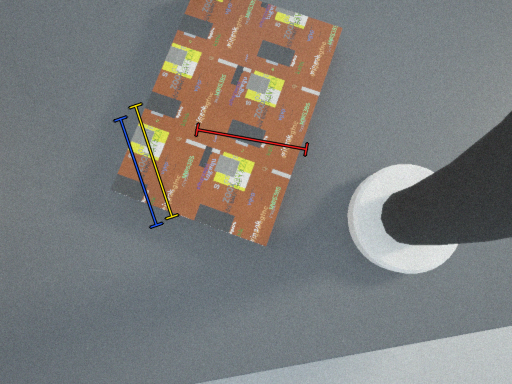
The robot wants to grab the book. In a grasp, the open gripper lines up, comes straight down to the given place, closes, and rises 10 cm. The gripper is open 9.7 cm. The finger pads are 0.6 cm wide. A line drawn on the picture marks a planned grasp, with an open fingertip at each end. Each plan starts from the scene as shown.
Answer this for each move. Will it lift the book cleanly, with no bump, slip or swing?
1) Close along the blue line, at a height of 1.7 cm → No.
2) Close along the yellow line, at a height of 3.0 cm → No.
